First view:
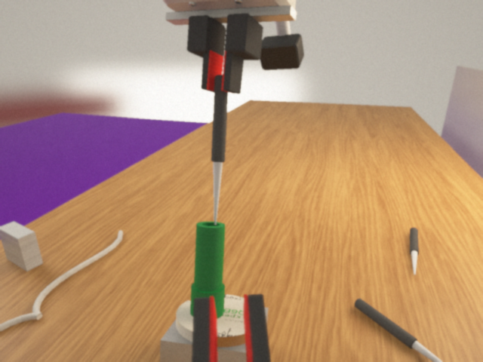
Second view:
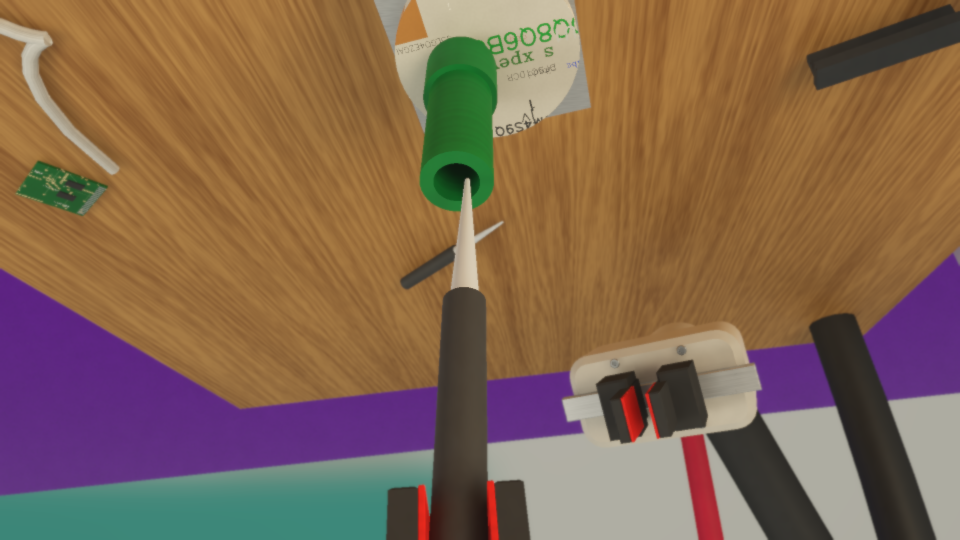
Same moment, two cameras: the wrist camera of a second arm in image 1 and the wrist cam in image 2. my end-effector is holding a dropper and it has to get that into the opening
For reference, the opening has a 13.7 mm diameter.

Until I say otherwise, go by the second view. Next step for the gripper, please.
Shift the dropper 0.0031 m left. Then push it straight in.
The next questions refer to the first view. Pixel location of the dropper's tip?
[215, 224]
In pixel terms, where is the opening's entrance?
[210, 224]
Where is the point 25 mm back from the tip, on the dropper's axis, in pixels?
[216, 191]
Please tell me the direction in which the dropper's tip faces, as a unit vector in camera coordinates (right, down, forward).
[-0.05, 0.99, 0.09]
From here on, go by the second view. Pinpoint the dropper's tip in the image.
[467, 180]
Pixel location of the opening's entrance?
[456, 182]
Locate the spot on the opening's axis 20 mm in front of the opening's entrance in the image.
[454, 227]
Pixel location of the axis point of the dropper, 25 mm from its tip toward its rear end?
[465, 237]
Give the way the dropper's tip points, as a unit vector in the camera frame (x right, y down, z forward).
[0.00, -0.70, 0.71]
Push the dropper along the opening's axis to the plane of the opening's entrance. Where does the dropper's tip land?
[467, 179]
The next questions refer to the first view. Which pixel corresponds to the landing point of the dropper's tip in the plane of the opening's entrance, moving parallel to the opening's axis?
[215, 224]
